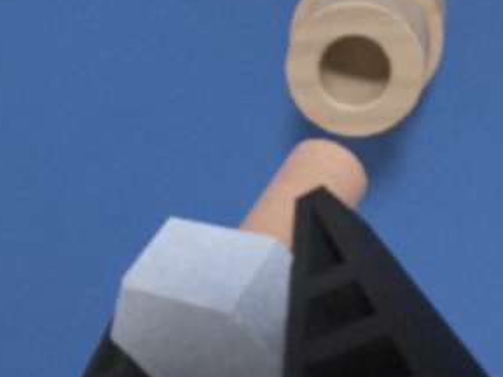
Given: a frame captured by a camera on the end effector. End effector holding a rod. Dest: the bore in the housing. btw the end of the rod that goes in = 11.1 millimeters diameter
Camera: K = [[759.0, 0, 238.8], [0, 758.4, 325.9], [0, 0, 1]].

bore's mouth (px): [353, 73]
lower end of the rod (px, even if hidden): [329, 170]
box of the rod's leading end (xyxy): [297, 140, 363, 198]
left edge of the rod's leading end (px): [298, 154]
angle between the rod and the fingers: 27.9°
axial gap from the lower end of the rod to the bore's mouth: 33.0 mm
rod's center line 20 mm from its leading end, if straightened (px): [300, 257]
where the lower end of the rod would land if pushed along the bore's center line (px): [363, 70]
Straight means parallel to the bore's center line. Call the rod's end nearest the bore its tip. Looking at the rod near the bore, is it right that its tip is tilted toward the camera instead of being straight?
Yes
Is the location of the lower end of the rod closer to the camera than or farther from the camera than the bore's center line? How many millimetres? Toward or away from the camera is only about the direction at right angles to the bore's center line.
1.1 mm closer
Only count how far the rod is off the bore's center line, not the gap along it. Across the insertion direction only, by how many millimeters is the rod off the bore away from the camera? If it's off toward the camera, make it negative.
-1.1 mm
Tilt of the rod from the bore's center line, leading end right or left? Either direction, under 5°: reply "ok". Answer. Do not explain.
right
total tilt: 18.0°
